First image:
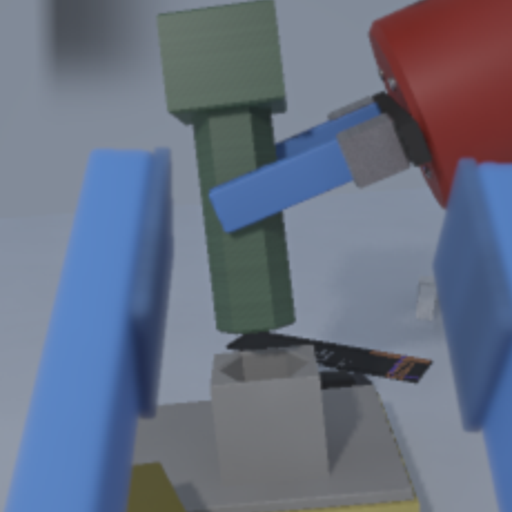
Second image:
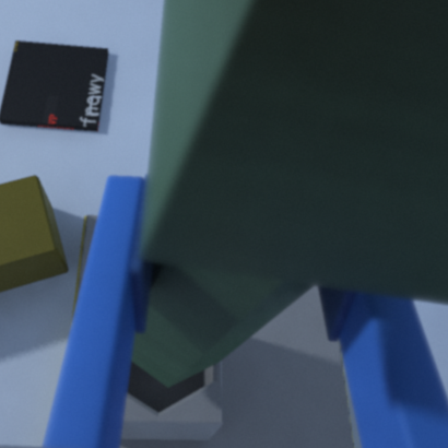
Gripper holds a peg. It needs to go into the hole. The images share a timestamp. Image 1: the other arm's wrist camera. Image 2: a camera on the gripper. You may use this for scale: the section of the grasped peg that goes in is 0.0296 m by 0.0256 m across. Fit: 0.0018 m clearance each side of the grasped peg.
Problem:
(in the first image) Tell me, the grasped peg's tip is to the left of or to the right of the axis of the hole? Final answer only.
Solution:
left

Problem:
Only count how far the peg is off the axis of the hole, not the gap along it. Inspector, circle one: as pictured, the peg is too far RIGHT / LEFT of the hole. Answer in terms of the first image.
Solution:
Left

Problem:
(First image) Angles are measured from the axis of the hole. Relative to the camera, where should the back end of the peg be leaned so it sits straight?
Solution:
Toward the camera

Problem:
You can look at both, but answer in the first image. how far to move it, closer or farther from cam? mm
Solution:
closer, 2.1 mm

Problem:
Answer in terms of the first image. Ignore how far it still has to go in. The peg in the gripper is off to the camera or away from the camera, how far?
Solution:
Away from the camera, 2.1 mm.

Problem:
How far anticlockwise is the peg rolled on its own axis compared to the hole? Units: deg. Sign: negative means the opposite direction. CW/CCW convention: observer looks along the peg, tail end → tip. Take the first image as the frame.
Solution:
-2
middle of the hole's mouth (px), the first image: (263, 364)
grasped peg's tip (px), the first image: (256, 328)
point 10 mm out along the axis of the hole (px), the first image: (260, 338)
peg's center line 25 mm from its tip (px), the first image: (248, 261)
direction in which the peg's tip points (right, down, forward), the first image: [0.12, 0.99, 0.00]
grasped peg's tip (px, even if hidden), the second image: (170, 329)
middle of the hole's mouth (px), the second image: (160, 348)
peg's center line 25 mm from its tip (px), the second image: (196, 294)
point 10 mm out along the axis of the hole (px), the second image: (161, 337)
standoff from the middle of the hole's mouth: 13.3 mm
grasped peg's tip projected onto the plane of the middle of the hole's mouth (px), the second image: (168, 343)
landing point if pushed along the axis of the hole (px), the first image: (260, 362)

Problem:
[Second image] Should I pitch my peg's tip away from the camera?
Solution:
Yes.

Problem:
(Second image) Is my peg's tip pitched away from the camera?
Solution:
No.
